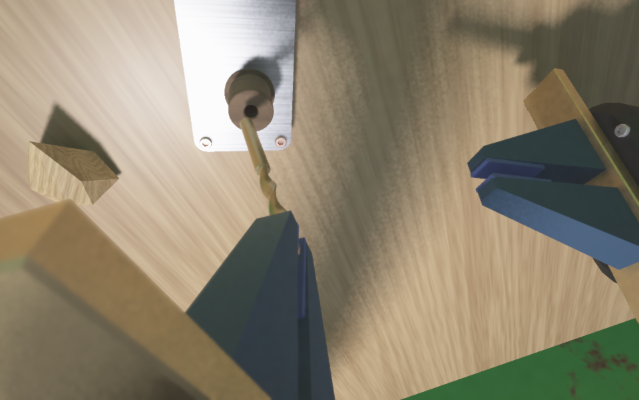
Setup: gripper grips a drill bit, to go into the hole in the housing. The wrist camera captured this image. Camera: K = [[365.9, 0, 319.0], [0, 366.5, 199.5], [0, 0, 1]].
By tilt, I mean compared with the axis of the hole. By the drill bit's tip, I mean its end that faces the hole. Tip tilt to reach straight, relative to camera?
4° away from the camera.
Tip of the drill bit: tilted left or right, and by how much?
Left by 9°
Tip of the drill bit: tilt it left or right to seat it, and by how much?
Right by 9°
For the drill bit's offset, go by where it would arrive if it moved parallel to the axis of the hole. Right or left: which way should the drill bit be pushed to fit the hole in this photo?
It should be pushed to the right.
